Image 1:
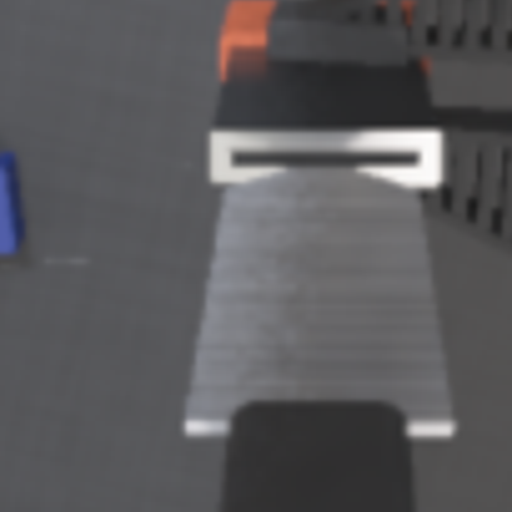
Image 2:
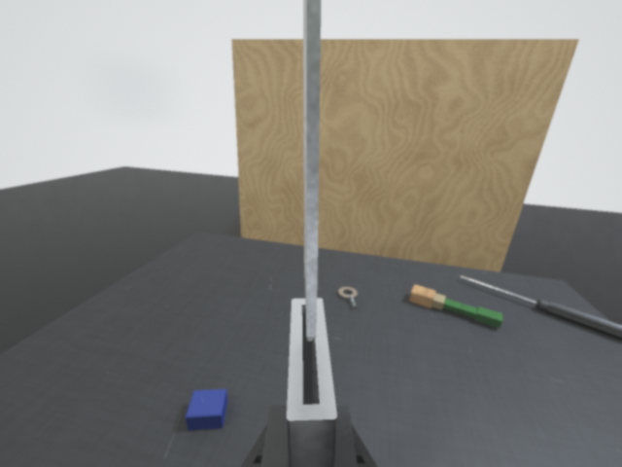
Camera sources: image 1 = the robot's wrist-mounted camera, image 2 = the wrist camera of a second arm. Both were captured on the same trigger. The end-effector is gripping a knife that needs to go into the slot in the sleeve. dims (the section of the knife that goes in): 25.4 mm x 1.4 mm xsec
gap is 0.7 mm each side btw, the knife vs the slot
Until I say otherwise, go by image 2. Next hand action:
It's lined up and straight, so slide it straight in.
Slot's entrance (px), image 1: (325, 157)
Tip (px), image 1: (322, 170)
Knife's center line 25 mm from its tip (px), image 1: (321, 247)
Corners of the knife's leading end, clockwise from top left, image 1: (286, 168), (357, 168), (357, 173), (286, 173)
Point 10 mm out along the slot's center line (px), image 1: (325, 185)
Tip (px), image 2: (308, 323)
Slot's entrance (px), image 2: (308, 343)
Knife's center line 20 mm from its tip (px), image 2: (309, 230)
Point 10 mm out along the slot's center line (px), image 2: (308, 303)
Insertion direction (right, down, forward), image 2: [0.00, 0.93, 0.38]
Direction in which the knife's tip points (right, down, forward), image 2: [0.00, 0.93, 0.37]
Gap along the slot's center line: 4.8 mm
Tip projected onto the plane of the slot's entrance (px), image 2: (308, 342)
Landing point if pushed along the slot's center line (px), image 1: (322, 157)
